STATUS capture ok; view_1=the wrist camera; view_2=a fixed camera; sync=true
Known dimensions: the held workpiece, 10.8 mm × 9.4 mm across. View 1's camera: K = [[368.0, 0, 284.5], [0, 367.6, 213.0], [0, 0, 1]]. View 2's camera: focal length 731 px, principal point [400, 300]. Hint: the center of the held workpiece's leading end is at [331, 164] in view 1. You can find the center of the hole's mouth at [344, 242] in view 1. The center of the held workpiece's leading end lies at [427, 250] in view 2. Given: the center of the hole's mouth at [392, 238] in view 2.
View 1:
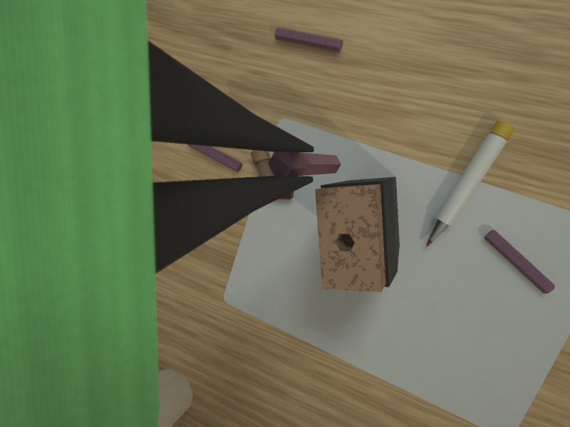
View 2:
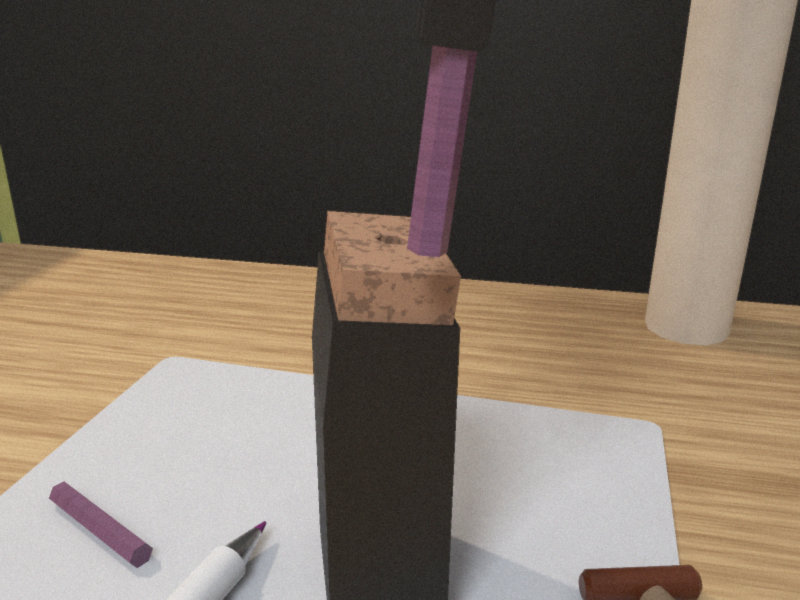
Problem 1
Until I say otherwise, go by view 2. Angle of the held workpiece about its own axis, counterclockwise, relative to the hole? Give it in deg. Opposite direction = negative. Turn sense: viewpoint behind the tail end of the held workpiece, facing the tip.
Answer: -6
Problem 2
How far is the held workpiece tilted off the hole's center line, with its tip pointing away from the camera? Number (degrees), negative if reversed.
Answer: 0
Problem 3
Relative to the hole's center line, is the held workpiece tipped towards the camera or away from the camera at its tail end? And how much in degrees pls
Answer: 0°
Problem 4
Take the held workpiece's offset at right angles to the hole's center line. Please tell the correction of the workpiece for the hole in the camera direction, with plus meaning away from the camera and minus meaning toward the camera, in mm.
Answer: +43.6 mm
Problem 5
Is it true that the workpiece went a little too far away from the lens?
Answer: No
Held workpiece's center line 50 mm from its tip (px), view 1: [294, 164]
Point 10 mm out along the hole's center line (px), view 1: [339, 246]
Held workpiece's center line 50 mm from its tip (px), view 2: [454, 53]
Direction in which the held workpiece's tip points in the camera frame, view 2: [-0.12, 0.92, 0.37]
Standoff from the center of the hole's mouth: 11.5 mm
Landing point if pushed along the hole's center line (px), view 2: [421, 290]
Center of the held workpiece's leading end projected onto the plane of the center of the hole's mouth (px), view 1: [337, 164]
